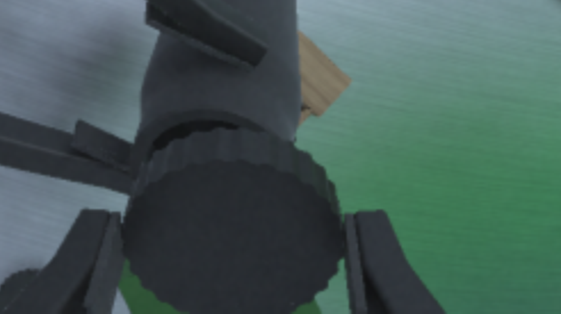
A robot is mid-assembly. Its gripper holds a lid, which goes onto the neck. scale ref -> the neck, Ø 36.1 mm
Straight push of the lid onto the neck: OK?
Not yet. Move the lid 6 mm left and 3 mm to the far side. Then push it straight on.
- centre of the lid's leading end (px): (234,213)
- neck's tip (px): (210,175)
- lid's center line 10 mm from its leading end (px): (232,242)
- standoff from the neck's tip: 17 mm
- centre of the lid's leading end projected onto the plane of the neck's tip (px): (237,168)
